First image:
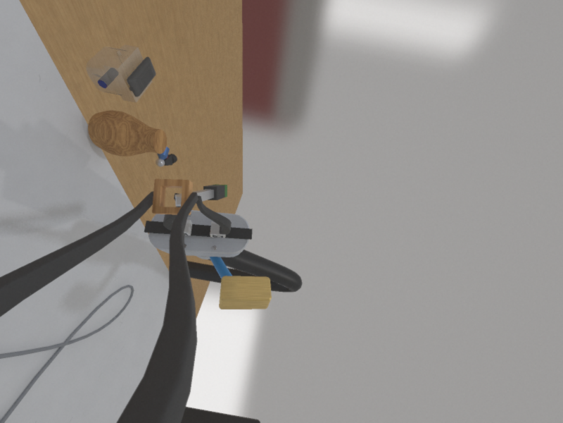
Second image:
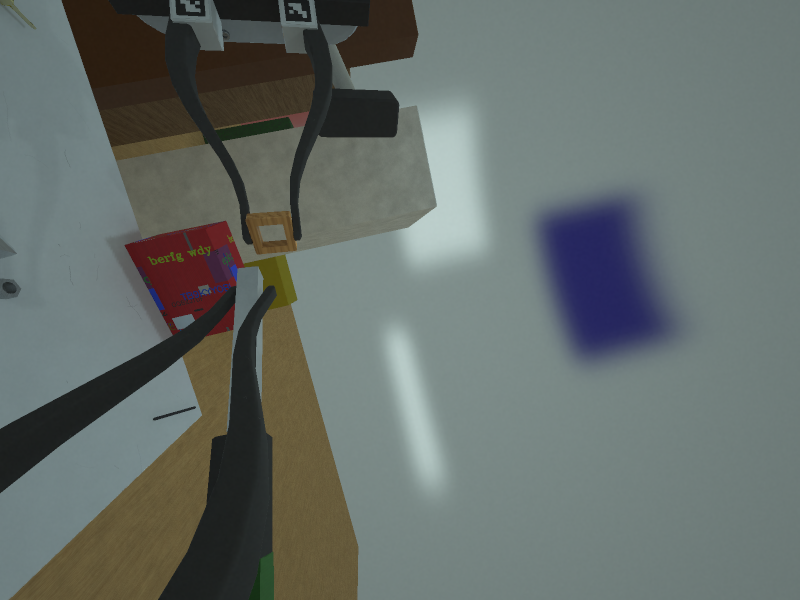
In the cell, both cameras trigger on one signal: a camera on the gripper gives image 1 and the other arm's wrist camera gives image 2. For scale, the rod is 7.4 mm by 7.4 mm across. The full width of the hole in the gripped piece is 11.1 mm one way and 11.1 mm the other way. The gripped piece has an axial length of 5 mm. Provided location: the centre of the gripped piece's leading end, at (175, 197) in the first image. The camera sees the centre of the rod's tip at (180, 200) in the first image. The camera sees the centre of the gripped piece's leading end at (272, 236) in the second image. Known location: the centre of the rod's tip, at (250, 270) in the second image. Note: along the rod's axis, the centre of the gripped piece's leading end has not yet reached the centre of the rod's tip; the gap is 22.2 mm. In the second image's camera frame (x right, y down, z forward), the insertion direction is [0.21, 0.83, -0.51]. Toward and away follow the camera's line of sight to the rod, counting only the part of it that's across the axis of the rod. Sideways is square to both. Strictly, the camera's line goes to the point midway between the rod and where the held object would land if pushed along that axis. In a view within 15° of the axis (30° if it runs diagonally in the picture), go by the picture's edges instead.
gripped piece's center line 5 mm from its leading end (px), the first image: (170, 196)
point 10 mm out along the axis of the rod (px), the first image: (173, 202)
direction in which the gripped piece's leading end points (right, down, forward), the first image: [-0.01, 0.09, 1.00]
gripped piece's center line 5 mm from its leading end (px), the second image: (273, 230)
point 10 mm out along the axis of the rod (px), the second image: (251, 251)
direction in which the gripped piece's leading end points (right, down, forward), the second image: [0.24, 0.68, -0.70]
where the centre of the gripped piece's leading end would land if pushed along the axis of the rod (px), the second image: (272, 275)
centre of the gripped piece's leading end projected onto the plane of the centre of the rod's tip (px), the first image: (191, 194)

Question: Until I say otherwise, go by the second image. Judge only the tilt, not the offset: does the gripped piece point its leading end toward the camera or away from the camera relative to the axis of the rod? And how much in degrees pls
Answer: toward, 14 degrees

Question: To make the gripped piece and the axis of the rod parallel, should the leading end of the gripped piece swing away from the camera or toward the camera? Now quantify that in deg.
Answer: away, 14 degrees

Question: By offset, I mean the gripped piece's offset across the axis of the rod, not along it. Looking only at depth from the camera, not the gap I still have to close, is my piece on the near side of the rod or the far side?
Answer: It's on the far side.

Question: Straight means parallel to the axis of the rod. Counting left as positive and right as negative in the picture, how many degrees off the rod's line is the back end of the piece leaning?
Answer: -3°

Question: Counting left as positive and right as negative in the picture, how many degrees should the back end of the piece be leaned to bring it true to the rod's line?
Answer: 3°

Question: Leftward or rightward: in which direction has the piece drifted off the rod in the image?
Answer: Rightward

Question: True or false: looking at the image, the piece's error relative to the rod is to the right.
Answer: True

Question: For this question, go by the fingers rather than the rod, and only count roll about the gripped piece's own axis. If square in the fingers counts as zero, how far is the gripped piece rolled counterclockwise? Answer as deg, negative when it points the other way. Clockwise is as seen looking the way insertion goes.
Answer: 0
